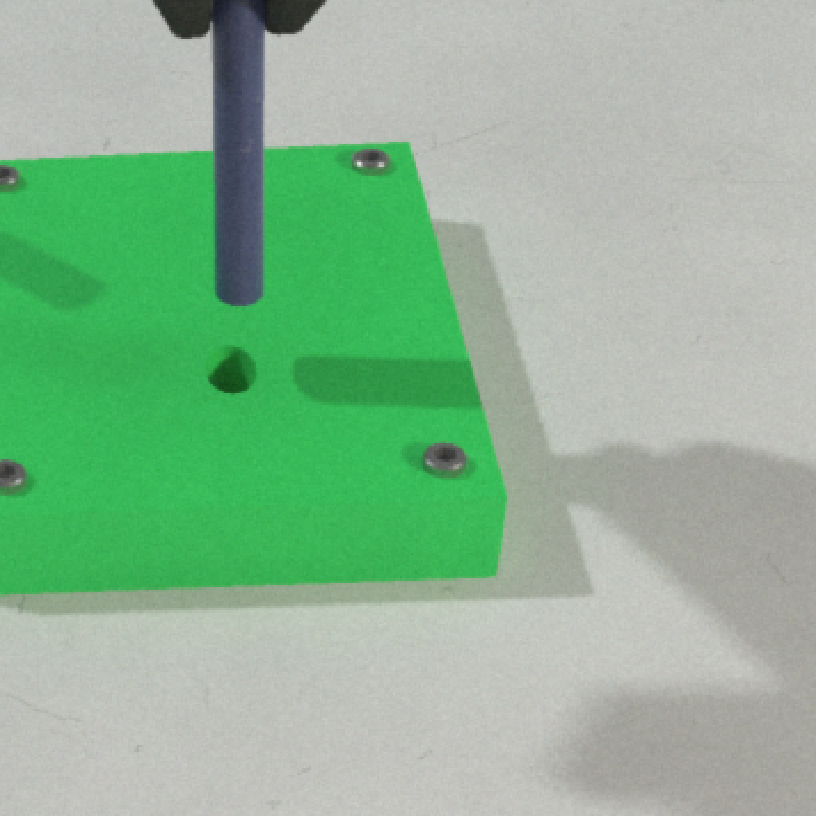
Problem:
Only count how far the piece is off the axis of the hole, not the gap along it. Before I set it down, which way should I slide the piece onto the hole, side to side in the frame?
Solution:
Left
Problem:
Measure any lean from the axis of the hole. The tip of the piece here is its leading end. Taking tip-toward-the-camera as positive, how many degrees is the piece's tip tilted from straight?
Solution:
10 degrees
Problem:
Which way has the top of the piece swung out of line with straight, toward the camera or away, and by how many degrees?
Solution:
Away from the camera, 10°
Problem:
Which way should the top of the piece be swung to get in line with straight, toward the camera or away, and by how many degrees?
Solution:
Toward the camera, 10°
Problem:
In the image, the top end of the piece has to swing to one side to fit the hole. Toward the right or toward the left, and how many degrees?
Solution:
Toward the right, 2°
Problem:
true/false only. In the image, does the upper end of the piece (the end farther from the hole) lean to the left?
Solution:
true
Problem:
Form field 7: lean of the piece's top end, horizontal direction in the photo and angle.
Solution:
Left, 2°
